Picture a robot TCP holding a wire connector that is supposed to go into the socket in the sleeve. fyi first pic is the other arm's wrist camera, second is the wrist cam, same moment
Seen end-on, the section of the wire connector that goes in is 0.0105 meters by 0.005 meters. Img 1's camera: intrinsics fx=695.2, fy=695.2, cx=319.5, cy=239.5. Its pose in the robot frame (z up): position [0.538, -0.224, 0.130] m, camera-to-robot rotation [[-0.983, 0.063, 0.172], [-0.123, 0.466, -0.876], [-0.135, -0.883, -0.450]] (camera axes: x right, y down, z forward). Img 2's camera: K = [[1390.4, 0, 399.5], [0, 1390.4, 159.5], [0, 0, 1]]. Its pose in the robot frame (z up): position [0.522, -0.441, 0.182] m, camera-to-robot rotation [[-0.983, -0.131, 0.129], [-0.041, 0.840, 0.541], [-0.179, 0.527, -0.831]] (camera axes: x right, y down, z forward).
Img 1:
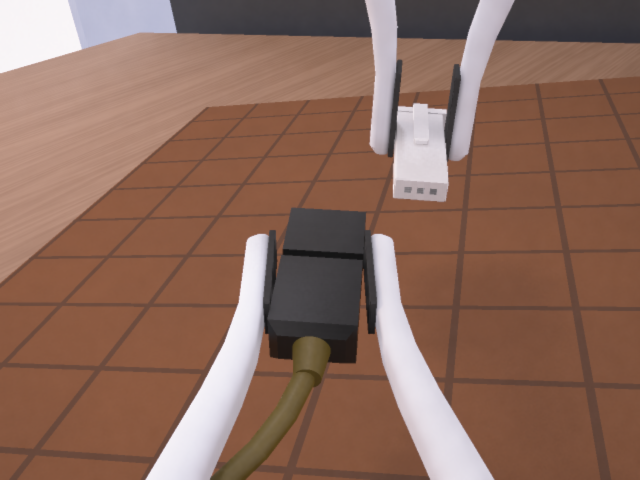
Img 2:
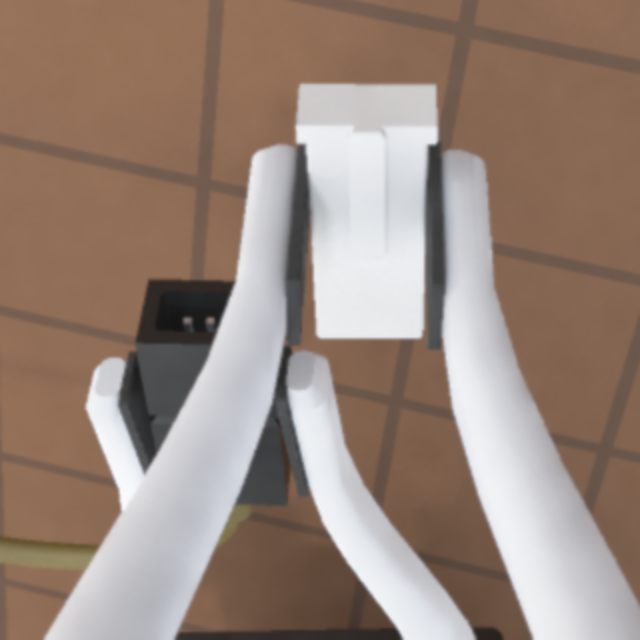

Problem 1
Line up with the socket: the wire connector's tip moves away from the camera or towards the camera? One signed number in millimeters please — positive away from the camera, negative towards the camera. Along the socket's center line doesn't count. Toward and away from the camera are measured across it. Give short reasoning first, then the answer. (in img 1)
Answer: Img 1: tip at (420, 190), socket at (328, 228)
Img 2: tip at (370, 320), socket at (209, 311)
Let g be the gap along the axis, d the offset away from img 1's camera, and s the offset to the right in img 1
s ≈ 17.6 mm
In img 1 it looks 9.8 mm out along the axis: 0.62 g - 0.78 d + 0.08 s = 9.8
In img 2 it looks -3.3 mm out along the axis: 0.65 g + 0.74 d - 0.17 s = -3.3
Solving: g = 6.2 mm, d = -5.8 mm
Final answer: 5.8
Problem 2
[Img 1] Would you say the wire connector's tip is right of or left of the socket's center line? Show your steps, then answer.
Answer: Tip at (420, 190), socket at (328, 228)
Gap along the axis ≈ 6.2 mm
Pushed straight in, it lands at (421, 209)
Its miss has a component of 91.3 px right
Scale that way ≈ 5.17 px/mm
Offset = 91.3 / 5.17 = 17.7 mm
Final answer: right
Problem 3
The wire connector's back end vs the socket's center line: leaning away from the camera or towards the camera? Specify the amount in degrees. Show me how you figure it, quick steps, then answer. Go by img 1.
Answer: Tip at (420, 190)
20 mm back along its center line: (419, 138)
If it were straight, that would be at (419, 138)
The difference has a component of 0.0 px towards the camera
At about 3.98 px/mm, that's 0.0 / 3.98 = 0.0 mm
Its back end leans asin(0.0 / 20) = 0° that way
Final answer: 0°
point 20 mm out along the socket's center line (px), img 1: (336, 172)
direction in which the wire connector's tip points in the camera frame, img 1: [-0.10, 0.63, -0.77]
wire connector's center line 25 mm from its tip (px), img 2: (367, 139)
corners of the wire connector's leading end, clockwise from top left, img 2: (319, 301), (421, 301), (422, 340), (317, 339)
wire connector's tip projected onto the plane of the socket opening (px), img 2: (370, 358)
